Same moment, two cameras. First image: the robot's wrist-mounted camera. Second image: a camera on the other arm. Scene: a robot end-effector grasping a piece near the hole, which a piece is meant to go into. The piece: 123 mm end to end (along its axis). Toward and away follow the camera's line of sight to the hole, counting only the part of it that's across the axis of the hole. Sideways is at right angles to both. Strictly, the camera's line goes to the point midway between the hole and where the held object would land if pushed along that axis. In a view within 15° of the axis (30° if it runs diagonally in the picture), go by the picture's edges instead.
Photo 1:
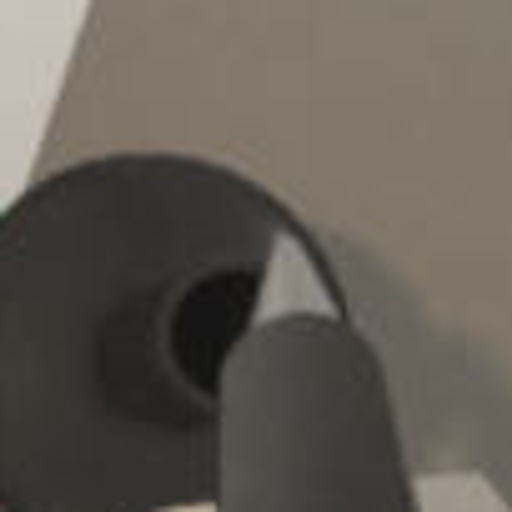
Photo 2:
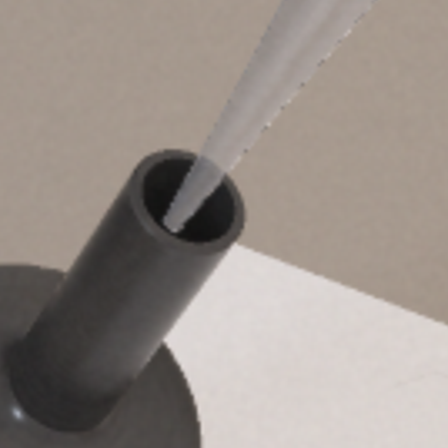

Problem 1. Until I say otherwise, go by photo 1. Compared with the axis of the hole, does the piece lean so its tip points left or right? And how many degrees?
Right, 9°

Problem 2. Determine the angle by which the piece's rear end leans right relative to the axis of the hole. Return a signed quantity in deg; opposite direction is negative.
-9

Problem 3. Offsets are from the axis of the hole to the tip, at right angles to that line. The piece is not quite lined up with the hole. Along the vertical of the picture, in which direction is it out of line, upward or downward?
Upward

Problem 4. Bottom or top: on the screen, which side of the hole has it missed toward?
top

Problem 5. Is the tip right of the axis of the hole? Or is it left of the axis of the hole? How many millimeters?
Right, 4.1 mm

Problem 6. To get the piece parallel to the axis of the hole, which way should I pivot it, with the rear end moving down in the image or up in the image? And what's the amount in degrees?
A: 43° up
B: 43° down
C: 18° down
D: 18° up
D
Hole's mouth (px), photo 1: (234, 334)
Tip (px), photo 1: (285, 247)
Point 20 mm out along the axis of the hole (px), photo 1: (271, 324)
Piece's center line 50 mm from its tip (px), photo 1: (302, 390)
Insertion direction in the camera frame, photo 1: [-0.24, 0.10, 0.97]
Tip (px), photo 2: (170, 225)
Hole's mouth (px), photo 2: (188, 200)
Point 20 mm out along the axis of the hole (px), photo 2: (246, 116)
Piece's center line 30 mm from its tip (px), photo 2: (291, 50)
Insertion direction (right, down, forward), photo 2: [-0.29, 0.61, 0.74]
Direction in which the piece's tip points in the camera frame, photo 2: [-0.44, 0.77, 0.46]
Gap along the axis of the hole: 5.2 mm
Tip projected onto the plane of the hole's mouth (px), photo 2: (156, 246)
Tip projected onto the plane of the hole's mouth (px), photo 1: (276, 251)
